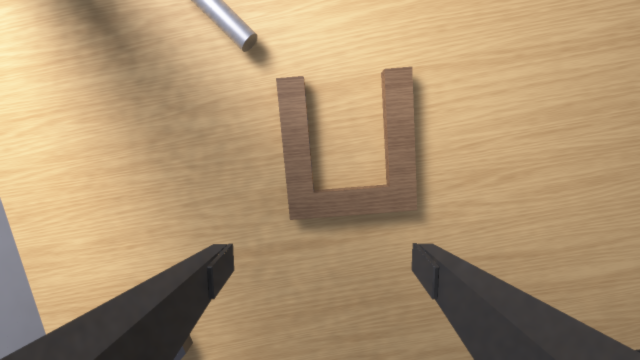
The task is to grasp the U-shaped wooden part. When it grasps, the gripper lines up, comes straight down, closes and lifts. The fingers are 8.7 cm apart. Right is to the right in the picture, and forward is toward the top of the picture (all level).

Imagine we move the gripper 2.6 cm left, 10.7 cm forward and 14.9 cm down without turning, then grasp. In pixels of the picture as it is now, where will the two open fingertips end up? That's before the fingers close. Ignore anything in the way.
[252, 91] and [340, 90]

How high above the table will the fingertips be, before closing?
0.5 cm

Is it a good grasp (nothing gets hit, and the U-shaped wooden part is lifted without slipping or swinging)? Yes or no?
Yes
